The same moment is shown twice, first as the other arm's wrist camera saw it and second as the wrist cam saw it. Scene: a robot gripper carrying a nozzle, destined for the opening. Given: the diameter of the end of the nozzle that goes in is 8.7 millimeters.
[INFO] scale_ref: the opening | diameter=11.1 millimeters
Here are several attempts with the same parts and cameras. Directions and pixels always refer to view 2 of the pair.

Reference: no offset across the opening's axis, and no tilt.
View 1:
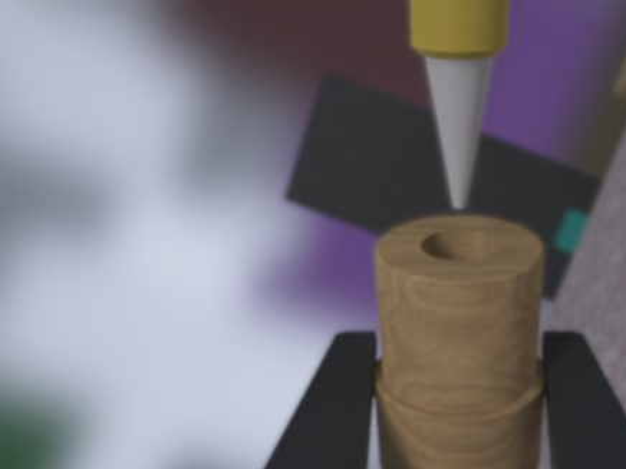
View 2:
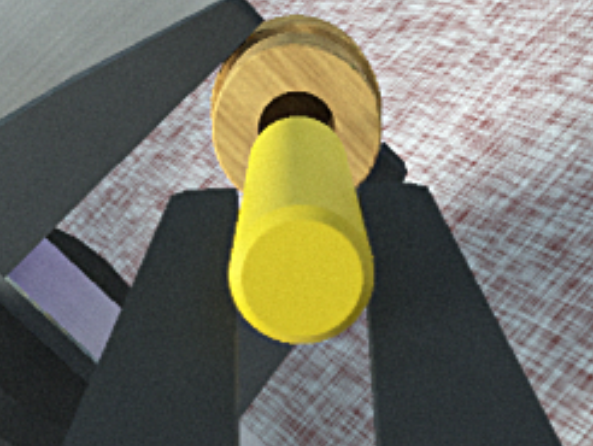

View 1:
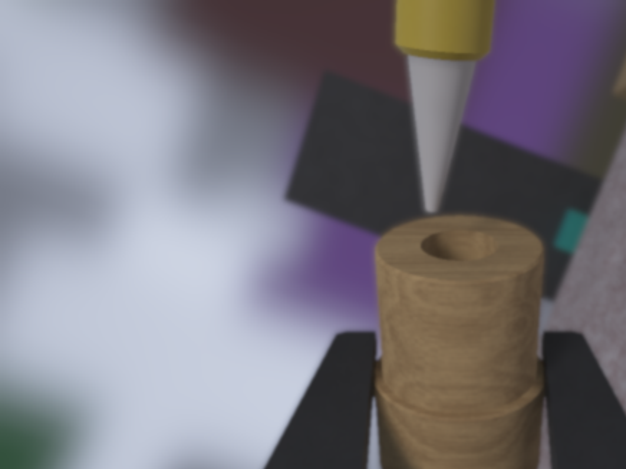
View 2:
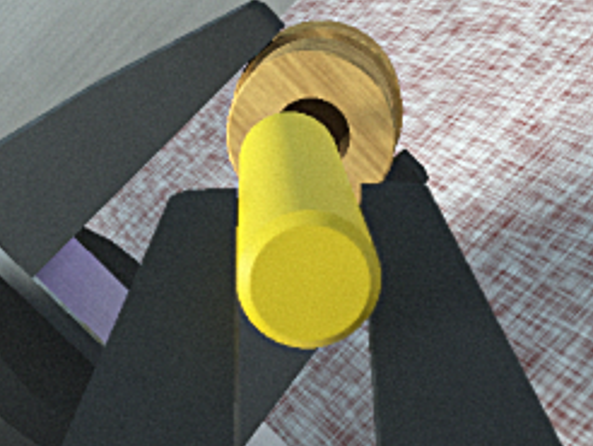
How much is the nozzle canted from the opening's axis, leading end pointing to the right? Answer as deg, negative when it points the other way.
-6
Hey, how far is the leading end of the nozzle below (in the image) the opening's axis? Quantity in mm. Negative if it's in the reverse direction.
-1.9
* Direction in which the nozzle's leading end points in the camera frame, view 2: [-0.02, -0.26, 0.96]
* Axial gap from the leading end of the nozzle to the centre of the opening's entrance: 5.6 mm
